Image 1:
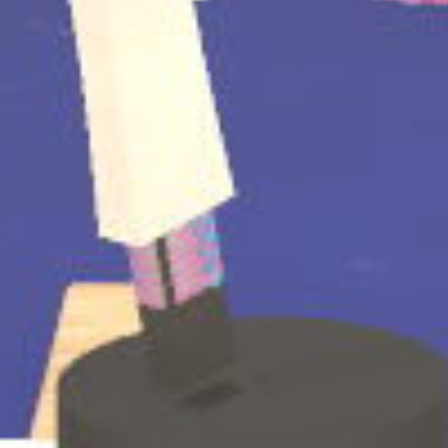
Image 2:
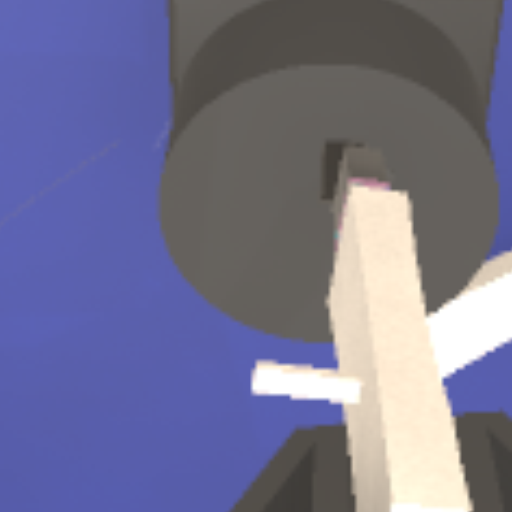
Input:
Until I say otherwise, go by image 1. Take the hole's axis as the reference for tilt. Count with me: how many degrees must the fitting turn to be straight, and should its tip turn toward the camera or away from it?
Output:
7 degrees, toward the camera.

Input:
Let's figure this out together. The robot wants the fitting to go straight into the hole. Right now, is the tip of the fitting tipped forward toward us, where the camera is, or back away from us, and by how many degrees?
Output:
Back away from us, 7 degrees.

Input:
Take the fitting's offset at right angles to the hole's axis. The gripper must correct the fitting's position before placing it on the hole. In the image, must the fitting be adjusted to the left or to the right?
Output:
To the right

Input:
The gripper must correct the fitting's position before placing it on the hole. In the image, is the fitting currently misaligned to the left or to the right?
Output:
To the left

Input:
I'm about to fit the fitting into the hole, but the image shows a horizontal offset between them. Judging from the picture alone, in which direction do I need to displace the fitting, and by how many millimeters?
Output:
Right, 2 mm.

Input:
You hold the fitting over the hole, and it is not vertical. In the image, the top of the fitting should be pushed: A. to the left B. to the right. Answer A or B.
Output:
B

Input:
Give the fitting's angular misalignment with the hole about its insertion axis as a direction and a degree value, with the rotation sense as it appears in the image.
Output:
clockwise 7 deg
